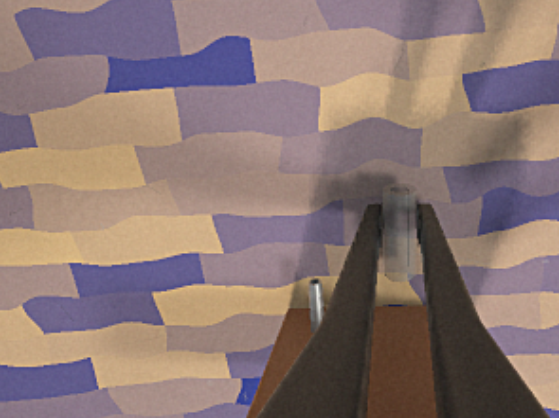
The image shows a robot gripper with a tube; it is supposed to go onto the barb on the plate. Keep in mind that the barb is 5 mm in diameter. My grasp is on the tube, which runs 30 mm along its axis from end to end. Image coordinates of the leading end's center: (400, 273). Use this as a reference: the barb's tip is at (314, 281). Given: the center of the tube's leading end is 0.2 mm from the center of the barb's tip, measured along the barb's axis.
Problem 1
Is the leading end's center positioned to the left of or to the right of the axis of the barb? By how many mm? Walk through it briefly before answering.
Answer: Leading end at (400, 273), barb at (314, 281)
Gap along the axis ≈ 0.2 mm
Pushed straight on, it lands at (400, 274)
Its miss has a component of 85.8 px to the right
Scale that way ≈ 3.09 px/mm
Offset = 85.8 / 3.09 = 27.8 mm
Answer: Right, 27.8 mm

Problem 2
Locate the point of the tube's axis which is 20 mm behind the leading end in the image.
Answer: (399, 218)

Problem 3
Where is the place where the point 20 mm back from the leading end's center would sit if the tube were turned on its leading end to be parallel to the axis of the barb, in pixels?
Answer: (399, 218)

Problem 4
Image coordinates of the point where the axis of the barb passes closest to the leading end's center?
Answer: (314, 281)
